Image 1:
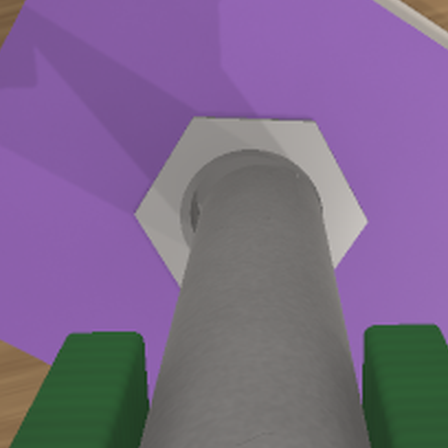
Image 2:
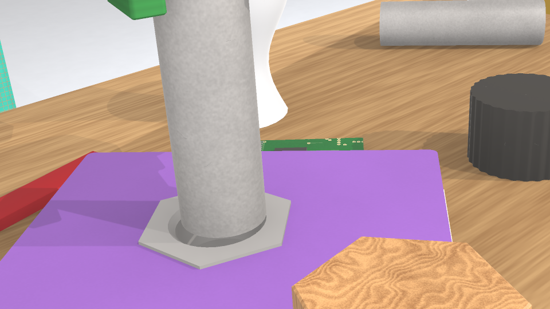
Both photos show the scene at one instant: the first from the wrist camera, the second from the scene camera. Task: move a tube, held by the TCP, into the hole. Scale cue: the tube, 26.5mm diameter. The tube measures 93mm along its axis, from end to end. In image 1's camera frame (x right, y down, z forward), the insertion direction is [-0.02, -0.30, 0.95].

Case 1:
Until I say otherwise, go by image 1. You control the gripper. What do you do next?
Shift the tube 2.1 mm left and 0.7 mm toward the camera. Then guide it straight in.
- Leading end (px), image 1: [261, 224]
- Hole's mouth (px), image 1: [251, 218]
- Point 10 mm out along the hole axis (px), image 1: [250, 235]
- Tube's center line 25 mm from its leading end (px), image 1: [260, 273]
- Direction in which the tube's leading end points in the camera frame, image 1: [-0.03, -0.29, 0.96]
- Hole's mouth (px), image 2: [217, 220]
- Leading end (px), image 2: [223, 215]
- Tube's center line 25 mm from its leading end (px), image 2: [215, 142]
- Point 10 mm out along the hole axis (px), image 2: [213, 192]
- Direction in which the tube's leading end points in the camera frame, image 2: [0.06, 0.91, 0.41]
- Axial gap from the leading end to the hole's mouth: 1.4 mm
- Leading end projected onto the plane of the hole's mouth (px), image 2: [224, 219]
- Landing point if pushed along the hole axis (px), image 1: [261, 221]
